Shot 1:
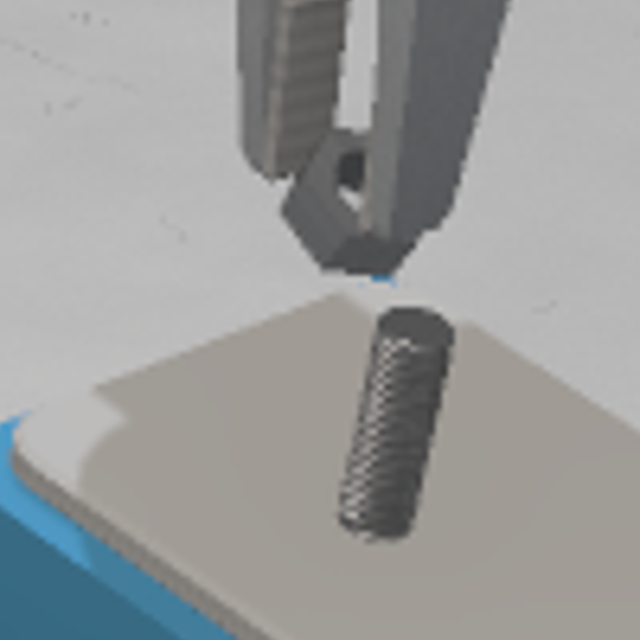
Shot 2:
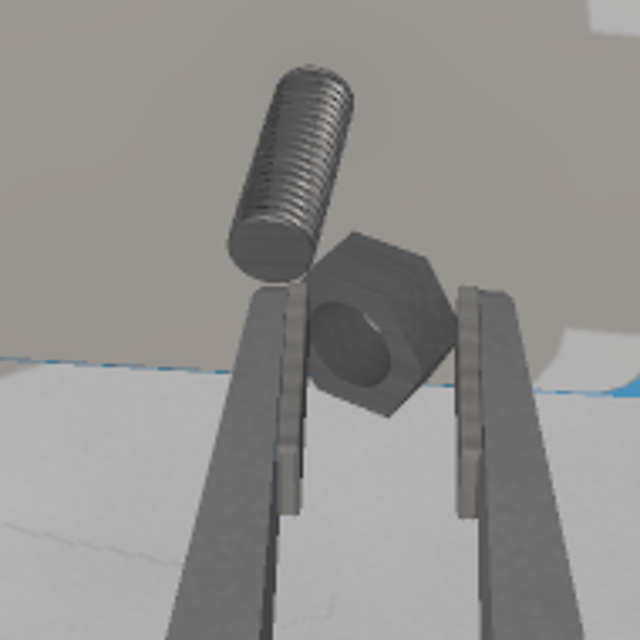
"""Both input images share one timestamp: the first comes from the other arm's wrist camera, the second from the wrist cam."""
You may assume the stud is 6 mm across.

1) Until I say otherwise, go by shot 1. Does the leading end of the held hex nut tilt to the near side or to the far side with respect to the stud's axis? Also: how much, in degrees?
Far side, 19°
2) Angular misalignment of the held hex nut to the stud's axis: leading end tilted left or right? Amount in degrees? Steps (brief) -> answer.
Leading end at (345, 222)
10 mm back along its center line: (402, 147)
If it were straight, that would be at (369, 106)
The difference has a component of 40.9 px right
At about 13.88 px/mm, that's 40.9 / 13.88 = 2.9 mm
Its back end leans asin(2.9 / 10) = 17° that way, so its leading end points left
=> Left, 17°
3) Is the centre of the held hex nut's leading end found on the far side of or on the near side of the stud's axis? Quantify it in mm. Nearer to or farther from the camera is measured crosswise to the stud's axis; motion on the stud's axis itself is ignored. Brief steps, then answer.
Shot 1: leading end at (345, 222), stud at (417, 325)
Shot 2: leading end at (394, 302), stud at (269, 251)
Let g be the gap along the axis, d the offset away from shot 1's camera, and s the offset to the right in shot 1
s ≈ -6.7 mm
In shot 1 it looks 6.4 mm out along the axis: 0.86 g + 0.52 d + 0.01 s = 6.4
In shot 2 it looks 8.6 mm across the axis (right is positive): 0.82 d - 0.57 s = 8.6
Solving: g = 4.0 mm, d = 5.8 mm
=> Far side, 5.8 mm
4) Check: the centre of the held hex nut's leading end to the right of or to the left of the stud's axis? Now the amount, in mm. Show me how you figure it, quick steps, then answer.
Leading end at (345, 222), stud at (417, 325)
Gap along the axis ≈ 4.0 mm
Pushed straight on, it lands at (335, 268)
Its miss has a component of 91.7 px left
Scale that way ≈ 13.63 px/mm
Offset = 91.7 / 13.63 = 6.7 mm
=> Left, 6.7 mm
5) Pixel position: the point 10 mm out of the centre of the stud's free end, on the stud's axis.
(442, 210)
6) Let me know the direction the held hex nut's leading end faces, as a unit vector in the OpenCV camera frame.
[-0.51, 0.55, 0.66]
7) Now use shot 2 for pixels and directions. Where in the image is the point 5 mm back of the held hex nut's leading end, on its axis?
(350, 343)
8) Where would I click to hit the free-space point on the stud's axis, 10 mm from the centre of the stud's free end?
(240, 353)
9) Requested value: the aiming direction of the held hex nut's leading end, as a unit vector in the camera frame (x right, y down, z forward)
[0.54, -0.50, 0.68]
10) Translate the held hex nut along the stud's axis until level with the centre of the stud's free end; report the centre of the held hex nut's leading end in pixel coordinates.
(402, 263)
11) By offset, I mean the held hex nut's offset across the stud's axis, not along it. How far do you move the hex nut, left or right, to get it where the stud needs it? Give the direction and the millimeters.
8.7 mm left
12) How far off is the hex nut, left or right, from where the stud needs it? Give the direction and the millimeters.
8.7 mm right
